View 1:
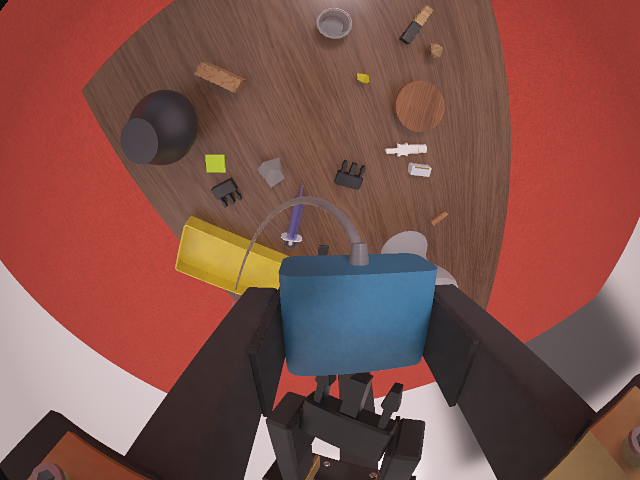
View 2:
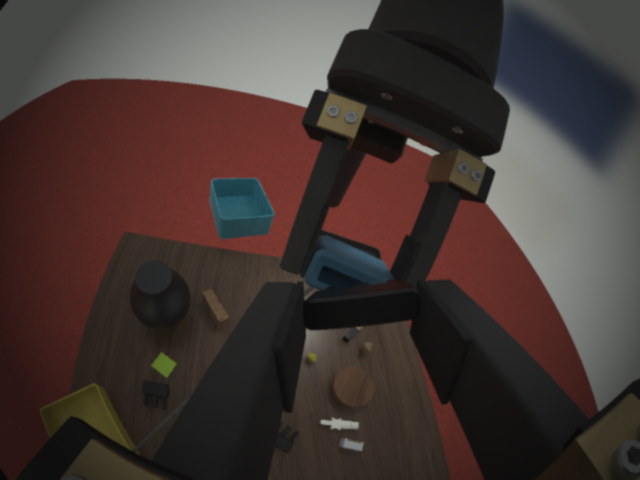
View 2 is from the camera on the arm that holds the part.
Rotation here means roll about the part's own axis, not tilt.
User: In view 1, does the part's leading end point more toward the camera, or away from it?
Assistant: Toward
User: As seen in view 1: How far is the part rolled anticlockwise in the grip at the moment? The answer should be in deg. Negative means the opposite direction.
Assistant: -7
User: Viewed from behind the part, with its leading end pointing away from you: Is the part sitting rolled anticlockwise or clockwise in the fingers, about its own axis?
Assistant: Anticlockwise
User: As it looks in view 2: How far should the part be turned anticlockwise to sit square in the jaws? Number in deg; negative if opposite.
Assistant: -7
